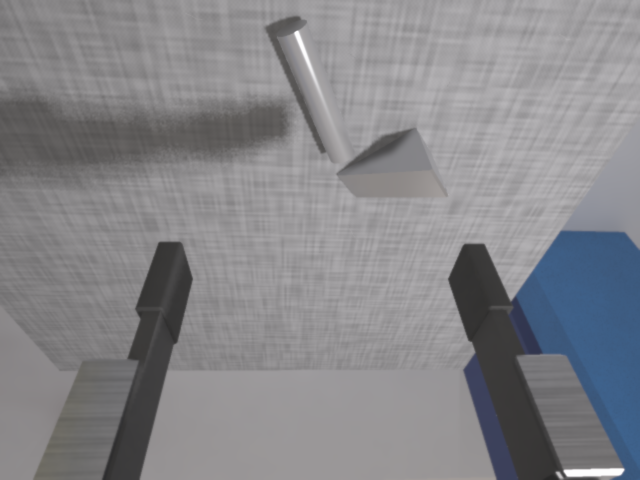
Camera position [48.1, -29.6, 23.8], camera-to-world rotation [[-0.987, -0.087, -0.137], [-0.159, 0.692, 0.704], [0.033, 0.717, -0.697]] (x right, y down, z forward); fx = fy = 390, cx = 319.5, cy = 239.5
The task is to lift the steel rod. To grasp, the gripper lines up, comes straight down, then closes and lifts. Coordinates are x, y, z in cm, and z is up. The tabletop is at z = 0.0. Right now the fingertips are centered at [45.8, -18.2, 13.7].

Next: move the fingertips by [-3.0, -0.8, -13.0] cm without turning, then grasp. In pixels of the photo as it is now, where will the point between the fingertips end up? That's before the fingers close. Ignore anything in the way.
[364, 98]

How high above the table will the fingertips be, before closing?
0.7 cm

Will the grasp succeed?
Yes.

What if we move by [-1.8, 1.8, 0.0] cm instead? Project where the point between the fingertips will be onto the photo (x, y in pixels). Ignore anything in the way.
[357, 292]

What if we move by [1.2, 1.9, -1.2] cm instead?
[289, 268]

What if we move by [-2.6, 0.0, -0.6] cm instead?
[385, 256]

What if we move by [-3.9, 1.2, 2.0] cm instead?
[417, 327]

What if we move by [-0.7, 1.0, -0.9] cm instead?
[335, 261]

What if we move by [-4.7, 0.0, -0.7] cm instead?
[432, 257]

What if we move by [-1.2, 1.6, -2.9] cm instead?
[340, 239]

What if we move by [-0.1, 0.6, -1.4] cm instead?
[322, 246]
